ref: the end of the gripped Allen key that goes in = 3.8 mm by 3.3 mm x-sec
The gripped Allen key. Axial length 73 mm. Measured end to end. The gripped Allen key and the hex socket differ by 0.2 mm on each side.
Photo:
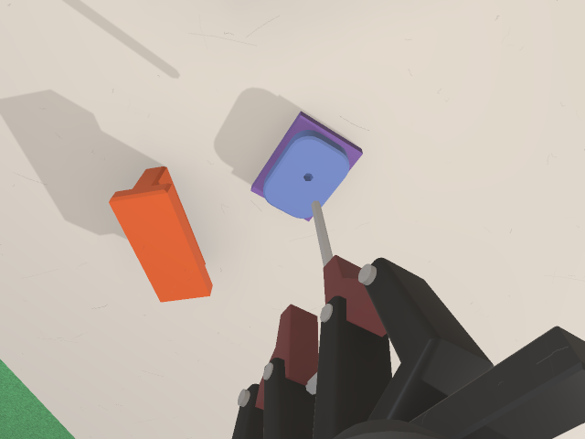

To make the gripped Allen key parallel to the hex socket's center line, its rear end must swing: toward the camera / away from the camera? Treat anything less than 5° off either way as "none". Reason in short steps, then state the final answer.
If it were straight, the gripped Allen key would be seen about 33° from end-on
It's seen about 32° from end-on
Its rear end leans 33 - 32 = 1° toward the camera, so its tip points away from the camera
Answer: none
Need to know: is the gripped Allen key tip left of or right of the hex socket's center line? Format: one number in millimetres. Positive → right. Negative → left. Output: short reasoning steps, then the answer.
Tip at [315, 204], hex socket at [308, 177]
Gap along the axis ≈ 18.3 mm
Pushed straight in, it lands at [314, 181]
Its miss has a component of 5.6 px right
Scale that way ≈ 2.3 px/mm
Offset = 5.6 / 2.3 = 2.4 mm
Answer: 2.4
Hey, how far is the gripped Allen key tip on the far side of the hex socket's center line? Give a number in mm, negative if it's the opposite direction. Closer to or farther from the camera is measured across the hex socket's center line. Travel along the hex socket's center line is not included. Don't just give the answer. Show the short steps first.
Tip at [315, 204], hex socket at [308, 177]
Gap along the axis ≈ 18.3 mm
Pushed straight in, it lands at [314, 181]
Its miss has a component of 4.6 px away from the camera
Scale that way ≈ 2.01 px/mm
Offset = 4.6 / 2.01 = 2.3 mm
Answer: 2.3
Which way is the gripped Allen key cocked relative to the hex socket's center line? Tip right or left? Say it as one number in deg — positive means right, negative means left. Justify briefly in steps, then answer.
Tip at [315, 204]
30 mm back along its center line: [325, 250]
If it were straight, that would be at [318, 251]
The difference has a component of 7.0 px right
At about 2.98 px/mm, that's 7.0 / 2.98 = 2.3 mm
Its rear end leans asin(2.3 / 30) = 4° that way, so its tip points left
Answer: -4
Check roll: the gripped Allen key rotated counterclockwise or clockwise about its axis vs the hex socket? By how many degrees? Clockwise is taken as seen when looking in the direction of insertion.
Unclear from this view: somewhere between 20° clockwise and 11° counterclockwise. A closer look or another angle would help.
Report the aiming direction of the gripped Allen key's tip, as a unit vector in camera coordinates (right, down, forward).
[-0.07, -0.54, 0.84]
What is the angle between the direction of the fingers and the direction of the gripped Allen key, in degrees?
6°
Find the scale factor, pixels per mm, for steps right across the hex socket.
2.3
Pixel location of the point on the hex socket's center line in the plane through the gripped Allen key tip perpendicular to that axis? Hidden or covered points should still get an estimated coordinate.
[309, 199]
